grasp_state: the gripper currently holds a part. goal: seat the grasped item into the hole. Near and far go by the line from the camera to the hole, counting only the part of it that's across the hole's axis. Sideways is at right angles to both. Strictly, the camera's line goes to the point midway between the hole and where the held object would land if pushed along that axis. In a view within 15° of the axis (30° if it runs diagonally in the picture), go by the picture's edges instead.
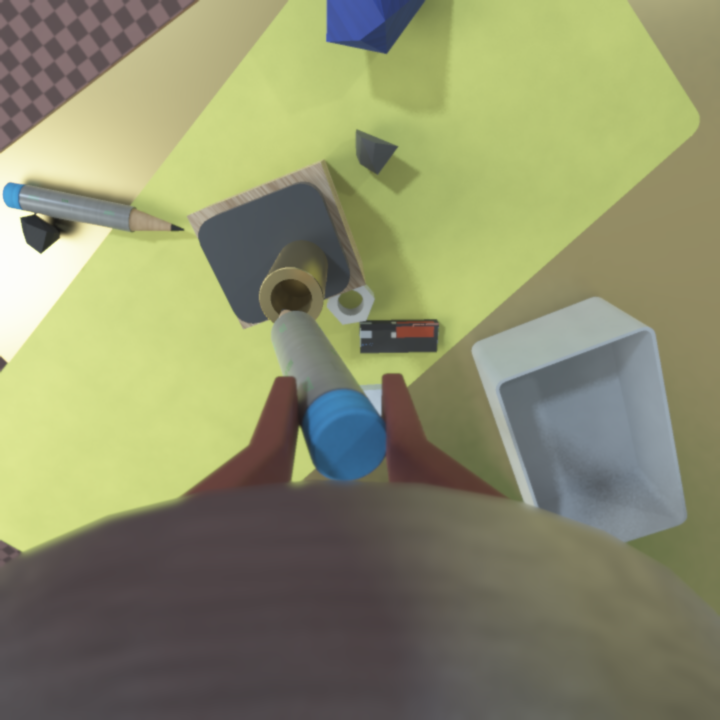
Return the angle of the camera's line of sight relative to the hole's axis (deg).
18
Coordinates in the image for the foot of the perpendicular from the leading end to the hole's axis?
[287, 311]
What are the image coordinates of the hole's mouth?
[291, 299]
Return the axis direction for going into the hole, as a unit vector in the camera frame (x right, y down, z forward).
[-0.03, -0.41, 0.91]
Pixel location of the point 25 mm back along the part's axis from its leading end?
[291, 326]
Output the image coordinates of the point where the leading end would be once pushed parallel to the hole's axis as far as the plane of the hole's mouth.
[287, 299]
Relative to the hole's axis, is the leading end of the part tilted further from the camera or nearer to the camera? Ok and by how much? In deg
8° further
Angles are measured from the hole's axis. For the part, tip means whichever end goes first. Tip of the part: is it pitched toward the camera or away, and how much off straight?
Away, 8°
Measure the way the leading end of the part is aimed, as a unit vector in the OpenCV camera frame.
[-0.26, -0.34, 0.90]
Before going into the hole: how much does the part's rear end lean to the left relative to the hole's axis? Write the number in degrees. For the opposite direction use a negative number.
-11
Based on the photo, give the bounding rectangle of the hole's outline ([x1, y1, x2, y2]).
[270, 279, 312, 319]
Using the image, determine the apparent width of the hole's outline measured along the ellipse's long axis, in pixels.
42
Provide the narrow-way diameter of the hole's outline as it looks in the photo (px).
39
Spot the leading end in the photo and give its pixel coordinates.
[283, 310]
